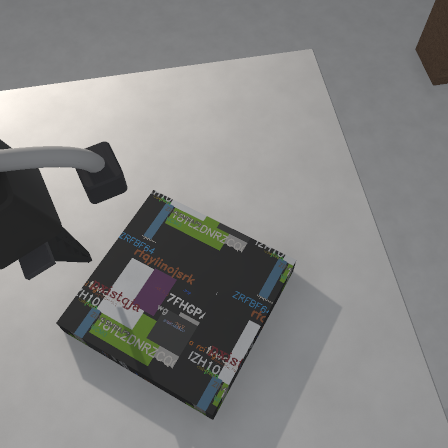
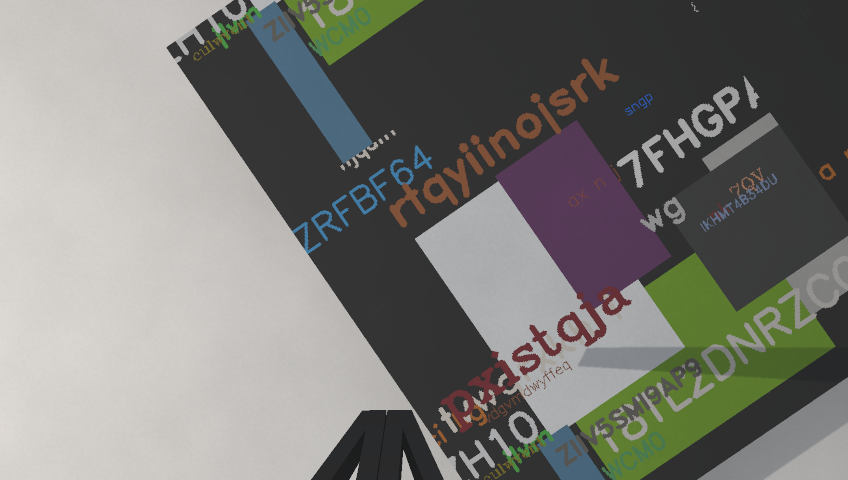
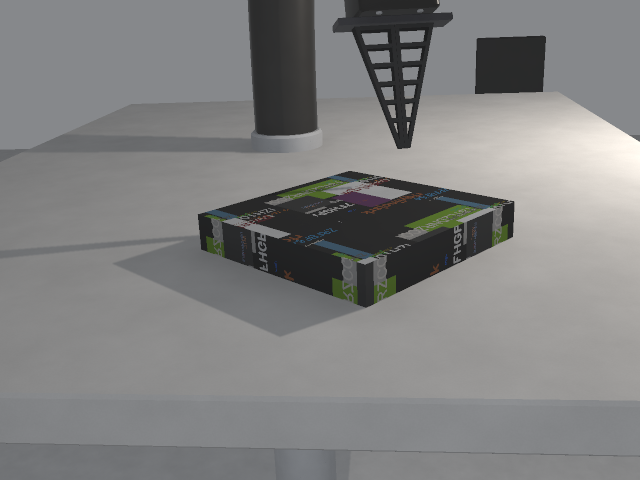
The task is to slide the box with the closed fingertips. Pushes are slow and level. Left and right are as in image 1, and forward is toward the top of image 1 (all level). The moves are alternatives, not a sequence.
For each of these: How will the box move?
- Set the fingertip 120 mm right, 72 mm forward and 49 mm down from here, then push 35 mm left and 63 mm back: It slides, and turns counterclockwise by about 5° (seen from above).
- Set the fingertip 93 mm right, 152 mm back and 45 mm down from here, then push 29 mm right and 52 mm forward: It slides, and turns counterclockwise by about 10° (seen from above).
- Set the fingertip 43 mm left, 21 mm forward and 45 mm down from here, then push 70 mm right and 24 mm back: It slides along with almost no turn.
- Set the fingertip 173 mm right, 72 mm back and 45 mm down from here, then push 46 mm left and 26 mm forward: It slides along with almost no turn.
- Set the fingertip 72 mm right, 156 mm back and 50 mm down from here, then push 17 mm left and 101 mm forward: It slides, and turns clockwise by about 15° (seen from above).
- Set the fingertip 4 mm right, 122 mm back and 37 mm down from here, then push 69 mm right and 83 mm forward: It slides along with almost no turn.
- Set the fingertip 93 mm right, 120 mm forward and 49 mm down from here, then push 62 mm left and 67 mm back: It slides, and turns counterclockwise by about 20° (seen from above).
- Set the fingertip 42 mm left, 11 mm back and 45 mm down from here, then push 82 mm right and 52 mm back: It slides, and turns counterclockwise by about 25° (seen from above).
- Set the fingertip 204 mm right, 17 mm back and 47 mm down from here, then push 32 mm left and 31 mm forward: It slides, and turns counterclockwise by about 15° (seen from above).
